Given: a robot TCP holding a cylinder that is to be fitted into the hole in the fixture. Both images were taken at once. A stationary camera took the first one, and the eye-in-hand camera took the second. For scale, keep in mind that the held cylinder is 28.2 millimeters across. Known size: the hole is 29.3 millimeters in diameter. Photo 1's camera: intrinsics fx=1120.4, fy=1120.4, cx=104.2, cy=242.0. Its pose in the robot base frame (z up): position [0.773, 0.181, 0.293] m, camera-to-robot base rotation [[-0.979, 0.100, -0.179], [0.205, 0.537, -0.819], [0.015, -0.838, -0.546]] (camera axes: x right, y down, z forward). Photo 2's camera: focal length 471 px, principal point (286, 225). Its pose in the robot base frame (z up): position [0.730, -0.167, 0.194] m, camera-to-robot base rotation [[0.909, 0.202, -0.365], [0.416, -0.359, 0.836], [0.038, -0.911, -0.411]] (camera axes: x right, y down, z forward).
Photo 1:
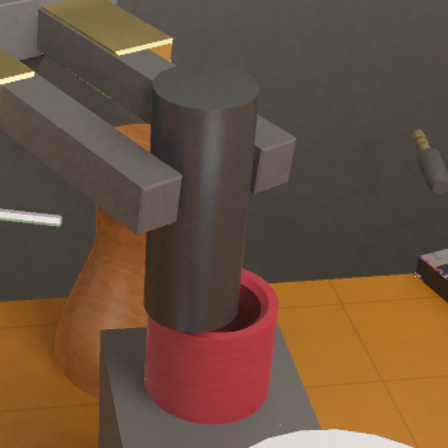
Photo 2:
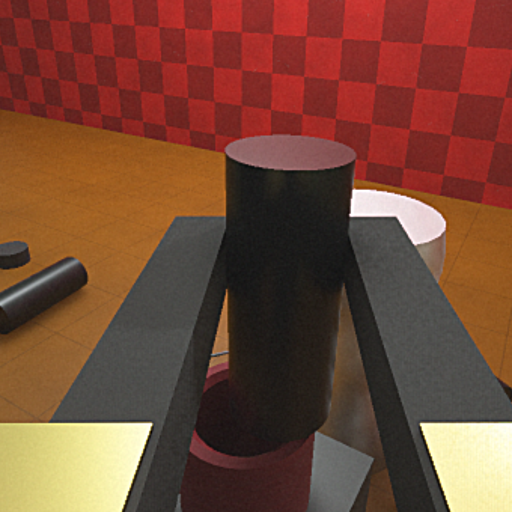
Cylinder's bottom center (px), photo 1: (190, 303)
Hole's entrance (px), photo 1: (213, 299)
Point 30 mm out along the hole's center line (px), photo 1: (220, 214)
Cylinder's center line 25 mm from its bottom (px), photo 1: (195, 232)
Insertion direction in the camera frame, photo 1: [-0.01, 0.84, 0.55]
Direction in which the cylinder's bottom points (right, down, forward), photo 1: [-0.01, 0.84, 0.55]
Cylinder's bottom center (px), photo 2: (279, 400)
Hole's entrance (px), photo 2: (245, 406)
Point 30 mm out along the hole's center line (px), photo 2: (246, 317)
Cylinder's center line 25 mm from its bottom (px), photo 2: (283, 325)
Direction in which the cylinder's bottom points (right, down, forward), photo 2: [-0.04, 0.91, 0.41]
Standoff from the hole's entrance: 2.4 mm
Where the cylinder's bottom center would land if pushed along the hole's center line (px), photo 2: (279, 406)
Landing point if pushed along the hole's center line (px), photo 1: (190, 310)
